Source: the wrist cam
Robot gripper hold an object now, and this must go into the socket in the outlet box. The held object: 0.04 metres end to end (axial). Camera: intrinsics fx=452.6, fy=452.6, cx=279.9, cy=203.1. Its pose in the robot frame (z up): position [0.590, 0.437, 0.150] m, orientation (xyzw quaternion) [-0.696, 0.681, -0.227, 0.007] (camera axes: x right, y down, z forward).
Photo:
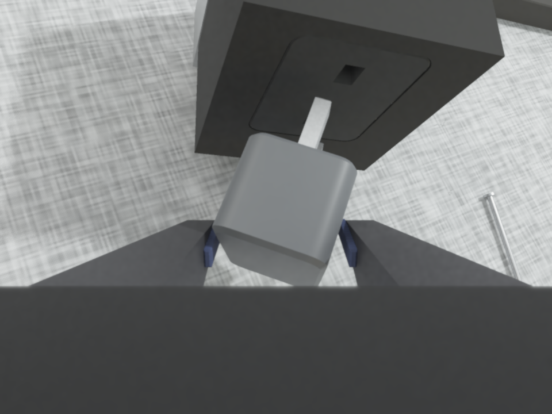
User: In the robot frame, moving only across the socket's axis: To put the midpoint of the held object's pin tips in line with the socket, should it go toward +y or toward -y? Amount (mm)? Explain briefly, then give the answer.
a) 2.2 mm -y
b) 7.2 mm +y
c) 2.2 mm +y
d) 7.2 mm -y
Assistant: Move to the right ≈ 3.4 mm, along [0.00, -0.90, 0.43]
Move further from the camera ≈ -1.9 mm, along [0.00, -0.43, -0.90]
y: 3.4 × -0.9 + -1.9 × -0.43 = -2.2 mm
=> a
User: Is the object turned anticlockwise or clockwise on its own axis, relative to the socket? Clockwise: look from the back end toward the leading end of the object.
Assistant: anticlockwise
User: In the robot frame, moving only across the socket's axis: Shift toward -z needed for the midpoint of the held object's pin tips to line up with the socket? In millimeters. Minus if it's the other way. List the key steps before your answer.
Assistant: Move to the right ≈ 3.4 mm, along [0.00, -0.90, 0.43]
Move further from the camera ≈ -1.9 mm, along [0.00, -0.43, -0.90]
z: 3.4 × 0.43 + -1.9 × -0.9 = 3.2 mm
=> -3.2
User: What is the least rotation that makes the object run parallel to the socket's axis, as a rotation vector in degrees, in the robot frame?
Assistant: [0, 7, 20]
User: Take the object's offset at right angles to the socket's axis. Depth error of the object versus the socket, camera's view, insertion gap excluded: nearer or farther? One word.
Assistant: farther
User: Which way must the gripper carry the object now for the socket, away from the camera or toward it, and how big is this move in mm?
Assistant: Toward the camera, 1.9 mm.
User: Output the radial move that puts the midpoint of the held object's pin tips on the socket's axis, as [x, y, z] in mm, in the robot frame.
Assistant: [0.0, -2.3, 3.2]
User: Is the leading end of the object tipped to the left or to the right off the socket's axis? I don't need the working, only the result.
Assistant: right
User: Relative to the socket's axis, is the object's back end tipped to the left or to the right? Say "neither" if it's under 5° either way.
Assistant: left
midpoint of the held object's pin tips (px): (319, 126)
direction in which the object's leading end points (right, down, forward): [0.33, -0.89, 0.30]
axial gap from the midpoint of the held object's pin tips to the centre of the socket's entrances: 7.0 mm
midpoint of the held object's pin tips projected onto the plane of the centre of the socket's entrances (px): (318, 103)
